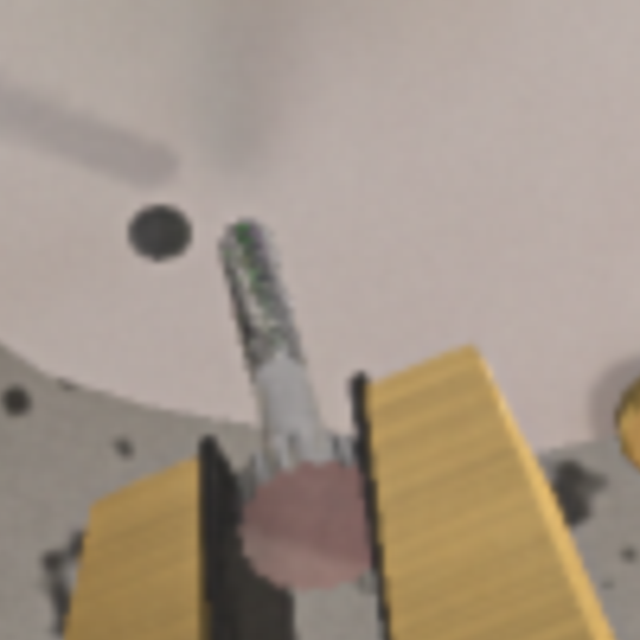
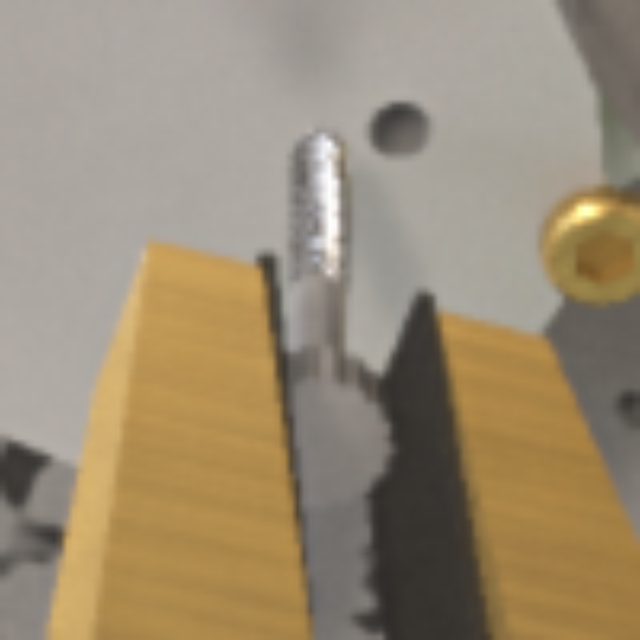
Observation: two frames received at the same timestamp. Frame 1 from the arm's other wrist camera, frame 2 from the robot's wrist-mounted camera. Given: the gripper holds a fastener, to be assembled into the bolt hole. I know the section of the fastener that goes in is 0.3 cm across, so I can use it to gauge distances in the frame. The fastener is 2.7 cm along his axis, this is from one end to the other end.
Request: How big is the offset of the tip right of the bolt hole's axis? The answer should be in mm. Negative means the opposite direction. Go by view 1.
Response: 4.5

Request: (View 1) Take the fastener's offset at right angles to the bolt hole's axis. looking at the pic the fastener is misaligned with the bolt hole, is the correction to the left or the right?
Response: to the left

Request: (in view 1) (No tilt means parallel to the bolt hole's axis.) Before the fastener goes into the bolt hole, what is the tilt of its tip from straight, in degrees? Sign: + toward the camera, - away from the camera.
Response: -2°

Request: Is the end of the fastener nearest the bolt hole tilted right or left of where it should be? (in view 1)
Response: left

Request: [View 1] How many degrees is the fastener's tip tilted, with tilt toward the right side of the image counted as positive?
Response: -4°

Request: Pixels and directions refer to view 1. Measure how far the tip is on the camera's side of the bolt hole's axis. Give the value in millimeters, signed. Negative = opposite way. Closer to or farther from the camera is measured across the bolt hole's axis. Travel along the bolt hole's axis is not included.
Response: 1.8
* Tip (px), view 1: (246, 242)
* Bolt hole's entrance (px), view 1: (160, 233)
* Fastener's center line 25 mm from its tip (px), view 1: (311, 501)
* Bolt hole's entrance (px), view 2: (400, 130)
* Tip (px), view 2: (321, 152)
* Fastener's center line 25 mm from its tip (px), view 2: (314, 417)
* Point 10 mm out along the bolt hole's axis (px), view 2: (416, 229)
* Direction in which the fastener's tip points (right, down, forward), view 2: [0.03, -0.48, 0.88]
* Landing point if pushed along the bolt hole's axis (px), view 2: (315, 107)
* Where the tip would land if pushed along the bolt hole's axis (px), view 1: (242, 198)
